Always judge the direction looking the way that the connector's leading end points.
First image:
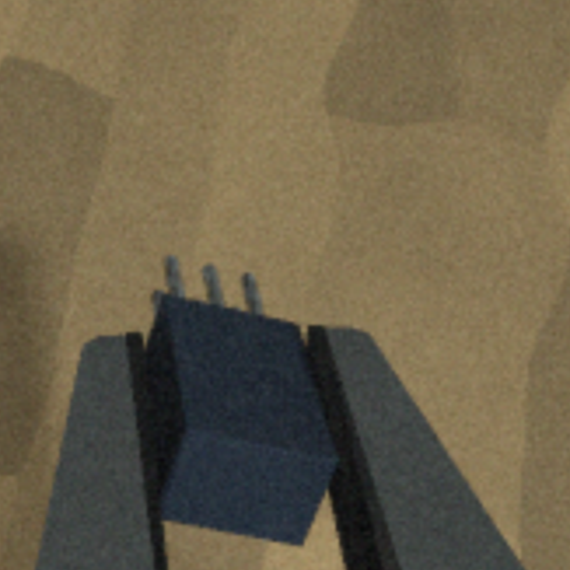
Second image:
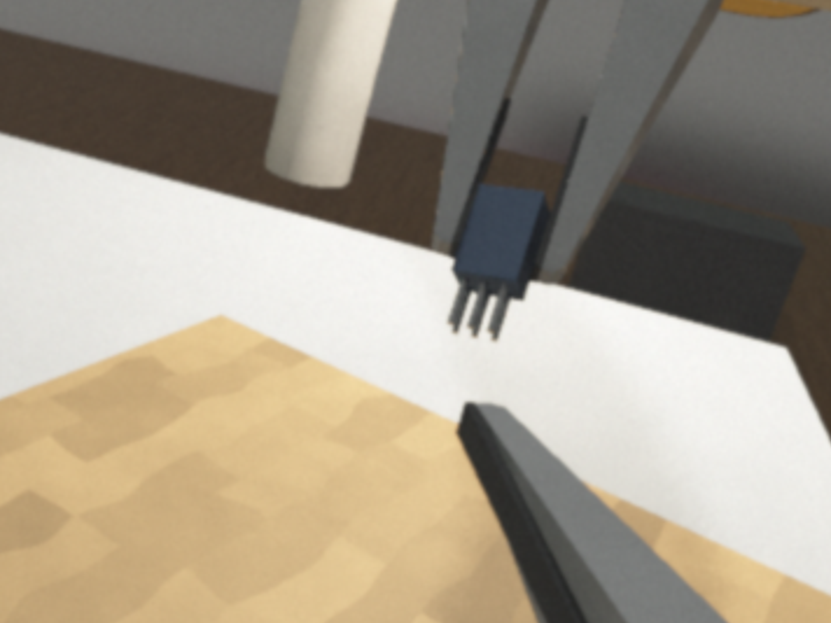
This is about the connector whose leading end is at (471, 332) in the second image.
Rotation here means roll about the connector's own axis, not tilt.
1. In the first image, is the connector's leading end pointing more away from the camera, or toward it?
Away
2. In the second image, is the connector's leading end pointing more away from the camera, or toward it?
Toward
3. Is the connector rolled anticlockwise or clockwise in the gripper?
Clockwise
